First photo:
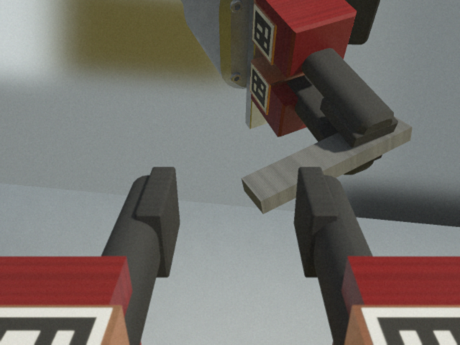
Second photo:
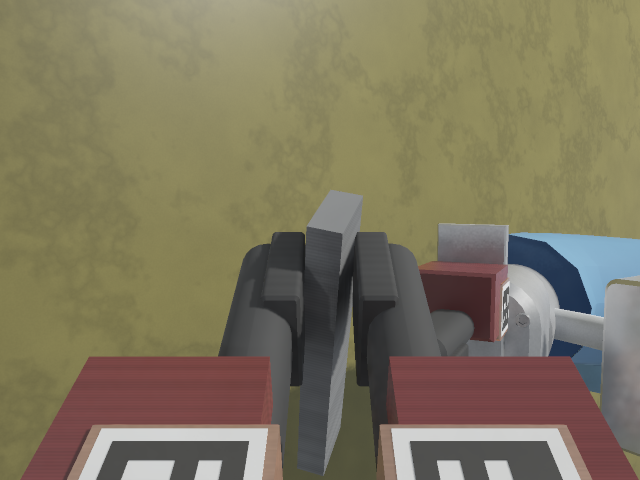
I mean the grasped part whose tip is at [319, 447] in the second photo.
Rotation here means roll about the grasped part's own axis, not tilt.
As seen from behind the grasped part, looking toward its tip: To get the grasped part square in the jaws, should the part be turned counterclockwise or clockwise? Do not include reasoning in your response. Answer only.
Counterclockwise
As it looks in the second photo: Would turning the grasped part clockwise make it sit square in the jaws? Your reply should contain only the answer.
No
